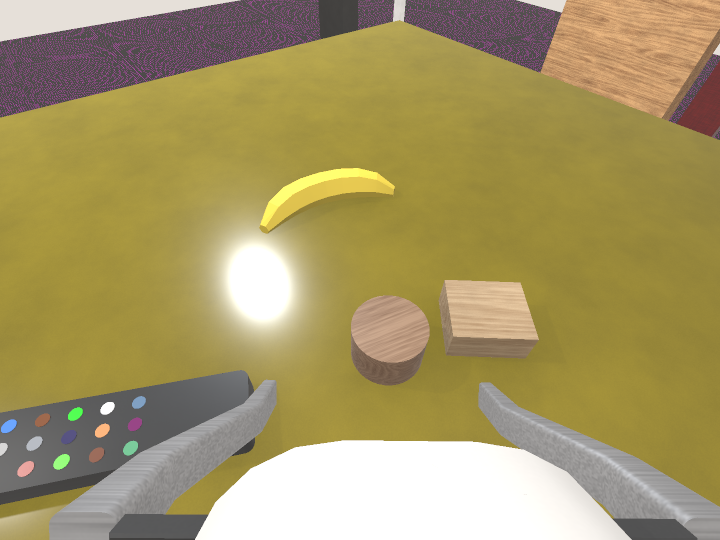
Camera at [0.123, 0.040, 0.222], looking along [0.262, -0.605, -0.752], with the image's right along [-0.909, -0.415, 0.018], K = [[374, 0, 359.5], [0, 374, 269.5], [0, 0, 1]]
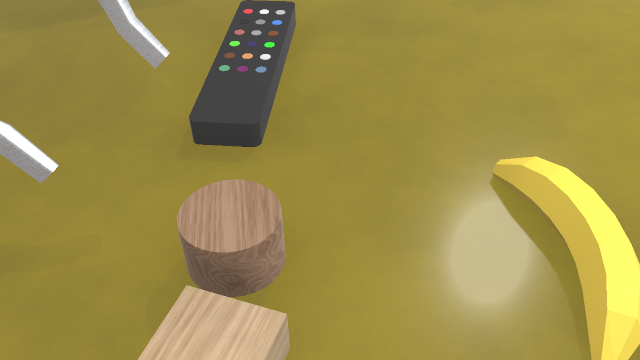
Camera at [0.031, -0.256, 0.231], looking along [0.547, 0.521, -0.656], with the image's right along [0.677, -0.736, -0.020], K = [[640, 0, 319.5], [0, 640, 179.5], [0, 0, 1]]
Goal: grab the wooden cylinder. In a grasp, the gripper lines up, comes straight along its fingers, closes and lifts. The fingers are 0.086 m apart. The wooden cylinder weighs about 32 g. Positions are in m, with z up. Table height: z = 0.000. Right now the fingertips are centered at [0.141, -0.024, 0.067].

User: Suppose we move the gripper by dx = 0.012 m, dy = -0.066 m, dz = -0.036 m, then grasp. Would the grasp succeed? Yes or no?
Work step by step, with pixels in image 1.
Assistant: Open fingertips: [327, 314] and [467, 316]
Their height above the table: 0.032 m
Way in: clear.
The fingers overlap it by 0.003 m from their tips.
Width at the pads: 0.046 m
Once gripped, the pads press on it about 15° from head-on.
Weight: about 32 g
Center of mass: [388, 339]
The pads can hold that.
Answer: Yes

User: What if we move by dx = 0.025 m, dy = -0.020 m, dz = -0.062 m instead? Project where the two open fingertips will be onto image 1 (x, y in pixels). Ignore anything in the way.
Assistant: [274, 390] and [418, 391]

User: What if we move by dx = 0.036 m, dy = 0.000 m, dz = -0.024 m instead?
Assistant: [222, 383] and [395, 385]

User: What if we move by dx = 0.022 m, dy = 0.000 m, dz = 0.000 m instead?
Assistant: [234, 372] and [429, 375]

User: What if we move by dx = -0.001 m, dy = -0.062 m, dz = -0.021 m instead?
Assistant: [344, 313] and [495, 315]

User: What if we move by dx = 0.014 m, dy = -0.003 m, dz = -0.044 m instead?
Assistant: [269, 411] and [432, 413]

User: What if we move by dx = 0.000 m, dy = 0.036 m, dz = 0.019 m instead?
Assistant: [207, 464] and [469, 466]

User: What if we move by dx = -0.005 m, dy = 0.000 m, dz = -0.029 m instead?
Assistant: [293, 421] and [473, 423]

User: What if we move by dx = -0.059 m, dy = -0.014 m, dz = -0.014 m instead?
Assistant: [415, 433] and [612, 435]
